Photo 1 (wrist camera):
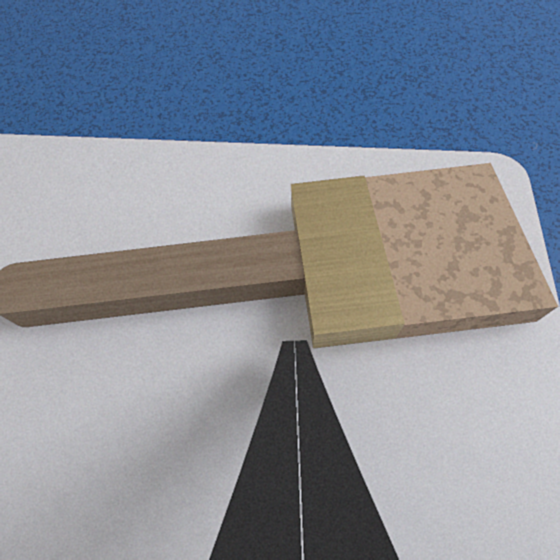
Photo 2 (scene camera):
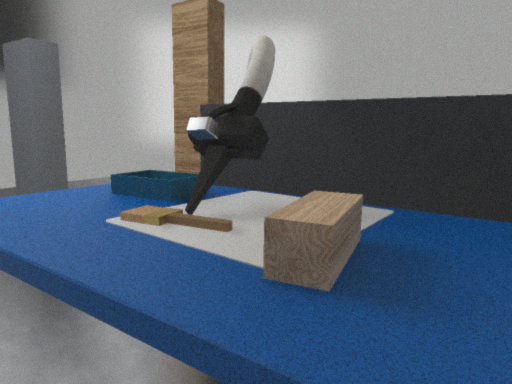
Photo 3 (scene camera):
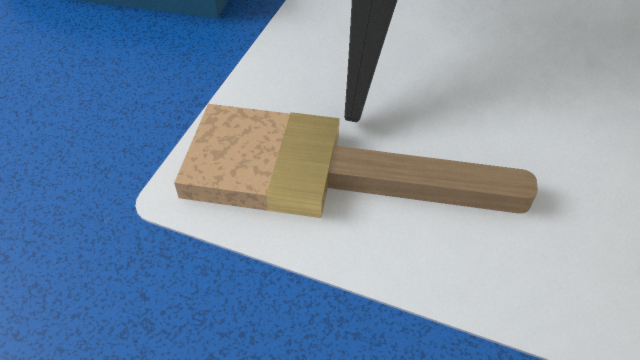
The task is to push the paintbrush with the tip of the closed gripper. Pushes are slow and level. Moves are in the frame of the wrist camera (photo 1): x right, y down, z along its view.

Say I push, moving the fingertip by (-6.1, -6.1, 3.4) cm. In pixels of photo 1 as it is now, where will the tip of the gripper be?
(130, 180)

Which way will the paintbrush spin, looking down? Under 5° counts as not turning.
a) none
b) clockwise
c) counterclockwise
b

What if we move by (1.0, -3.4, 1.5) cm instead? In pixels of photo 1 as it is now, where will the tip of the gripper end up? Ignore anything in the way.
(323, 244)
